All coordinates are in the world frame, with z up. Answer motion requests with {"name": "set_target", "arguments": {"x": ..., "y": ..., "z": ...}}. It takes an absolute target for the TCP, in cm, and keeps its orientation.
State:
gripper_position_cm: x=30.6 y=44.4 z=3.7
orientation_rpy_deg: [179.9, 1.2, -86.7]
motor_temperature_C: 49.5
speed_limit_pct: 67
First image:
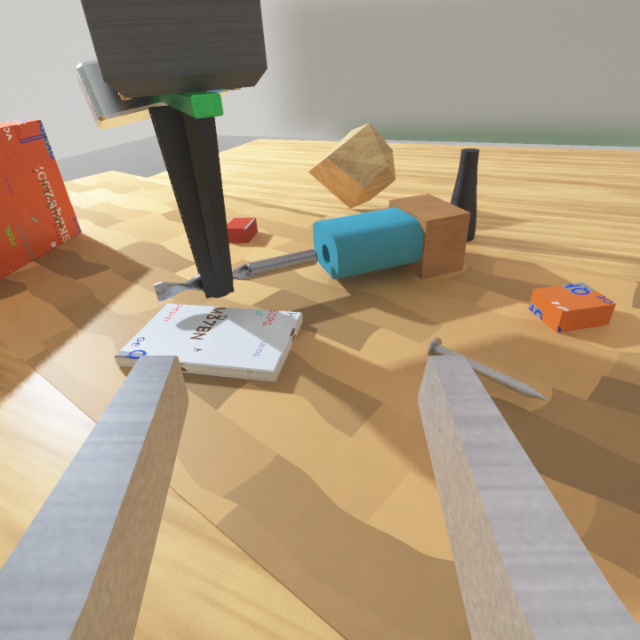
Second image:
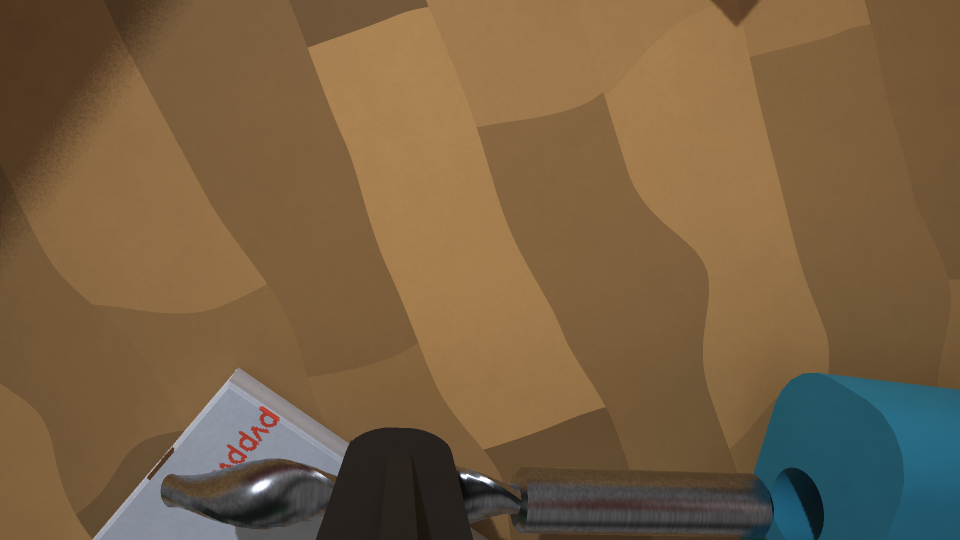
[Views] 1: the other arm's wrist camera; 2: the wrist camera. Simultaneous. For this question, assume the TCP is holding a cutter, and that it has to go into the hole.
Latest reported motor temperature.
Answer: 49.5 C
